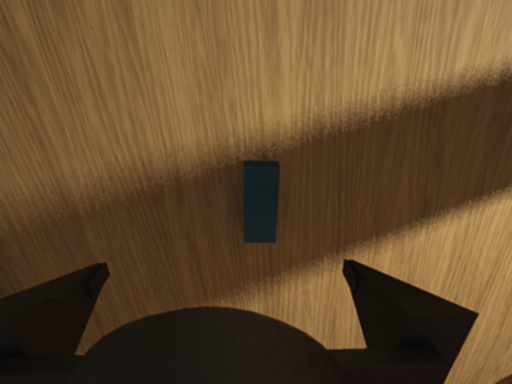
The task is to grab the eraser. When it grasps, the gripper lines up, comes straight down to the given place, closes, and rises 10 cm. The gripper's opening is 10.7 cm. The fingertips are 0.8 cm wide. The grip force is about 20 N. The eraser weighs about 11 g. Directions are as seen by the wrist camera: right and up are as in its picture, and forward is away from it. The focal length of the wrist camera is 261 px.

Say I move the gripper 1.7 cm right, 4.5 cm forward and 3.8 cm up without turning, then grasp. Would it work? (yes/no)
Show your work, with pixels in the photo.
Open fingertips: (175, 186) and (345, 185)
Their height above the table: 0.6 cm
Way in: clear.
The fingers overlap it by 0.6 cm from their tips.
Width at the pads: 2.1 cm
Once gripped, the pads press on it head-on.
Weight: about 11 g
Center of mass: (260, 203), 1.2 cm horizontally from the middle of where it's gripped
The pads can hold that.
Answer: yes

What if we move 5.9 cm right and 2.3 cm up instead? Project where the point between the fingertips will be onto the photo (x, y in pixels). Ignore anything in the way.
(356, 217)

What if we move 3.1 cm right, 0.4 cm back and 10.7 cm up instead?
(295, 29)
